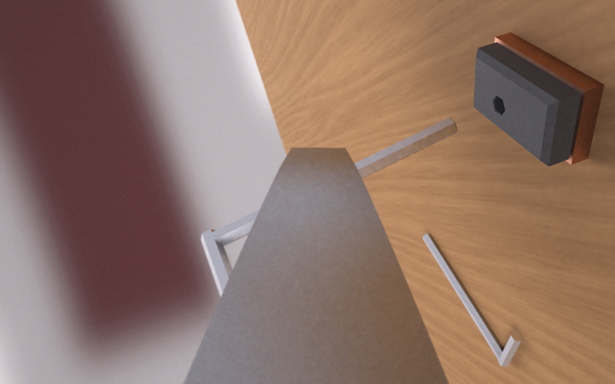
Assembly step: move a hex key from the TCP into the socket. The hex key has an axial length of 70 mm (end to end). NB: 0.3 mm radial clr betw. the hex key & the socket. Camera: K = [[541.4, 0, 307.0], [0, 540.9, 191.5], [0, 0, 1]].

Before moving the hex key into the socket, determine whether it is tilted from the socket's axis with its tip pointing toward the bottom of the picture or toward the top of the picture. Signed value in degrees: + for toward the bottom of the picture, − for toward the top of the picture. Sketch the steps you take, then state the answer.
Tip at (453, 125)
50 mm back along its center line: (276, 211)
If it were straight, that would be at (267, 187)
The difference has a component of 25.5 px toward the bottom of the picture
At about 4.09 px/mm, that's 25.5 / 4.09 = 6.2 mm
Its rear end leans asin(6.2 / 50) = 7° that way, so its tip points toward the top of the picture
=> -7
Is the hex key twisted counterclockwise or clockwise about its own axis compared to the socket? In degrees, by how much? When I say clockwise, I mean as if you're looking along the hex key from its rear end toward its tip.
10° clockwise
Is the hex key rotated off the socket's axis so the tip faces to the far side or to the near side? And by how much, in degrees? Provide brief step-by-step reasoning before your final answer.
If it were straight, the hex key would be seen about 65° from end-on
It's seen about 70° from end-on
Its rear end leans 70 - 65 = 5° to the far side, so its tip points to the near side
=> 5° to the near side
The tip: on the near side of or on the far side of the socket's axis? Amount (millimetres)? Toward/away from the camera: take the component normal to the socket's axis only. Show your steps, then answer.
Tip at (453, 125), socket at (498, 105)
Gap along the axis ≈ 16.7 mm
Pushed straight in, it lands at (510, 105)
Its miss has a component of 11.5 px to the near side
Scale that way ≈ 2.07 px/mm
Offset = 11.5 / 2.07 = 5.6 mm
=> 5.6 mm to the near side
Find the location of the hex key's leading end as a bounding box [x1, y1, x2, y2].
[448, 117, 458, 132]
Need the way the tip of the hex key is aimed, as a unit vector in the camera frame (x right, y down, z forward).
[0.90, -0.44, 0.07]
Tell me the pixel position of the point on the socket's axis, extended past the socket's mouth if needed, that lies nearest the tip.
(443, 124)
